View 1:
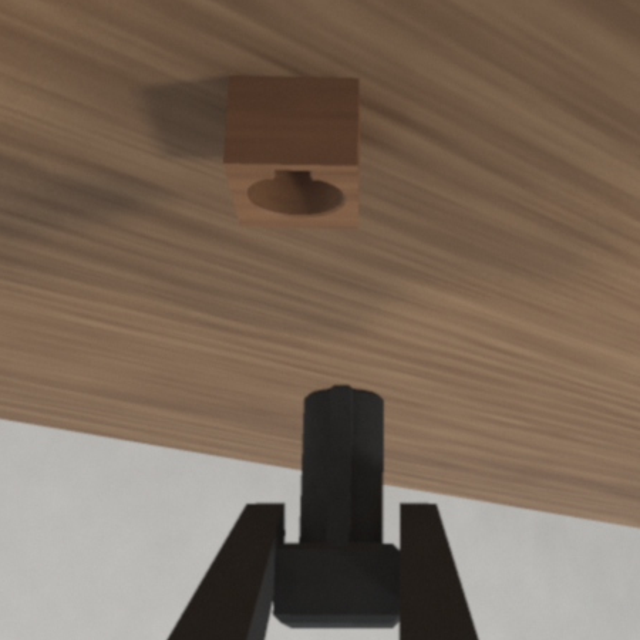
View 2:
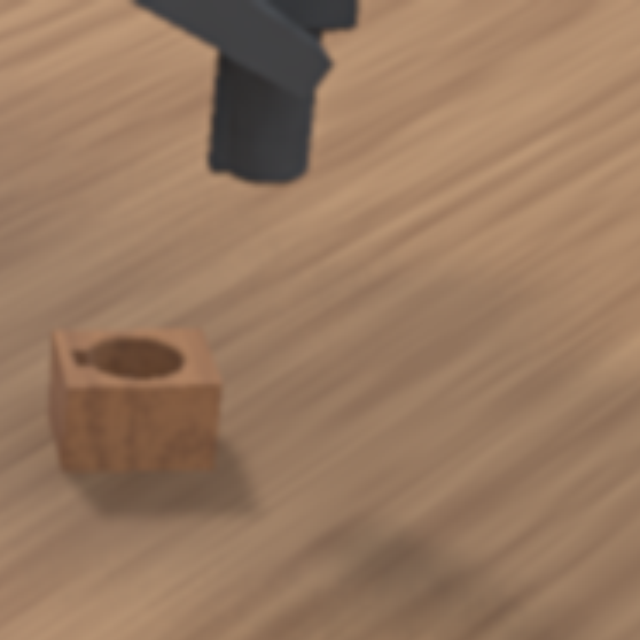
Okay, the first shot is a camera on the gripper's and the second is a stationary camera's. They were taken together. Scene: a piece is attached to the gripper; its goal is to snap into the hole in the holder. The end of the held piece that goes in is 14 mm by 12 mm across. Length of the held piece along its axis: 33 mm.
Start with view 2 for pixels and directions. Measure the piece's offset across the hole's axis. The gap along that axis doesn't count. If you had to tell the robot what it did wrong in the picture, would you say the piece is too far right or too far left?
I'd say it's too far right.

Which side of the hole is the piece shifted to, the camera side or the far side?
The far side, 10.4 mm.
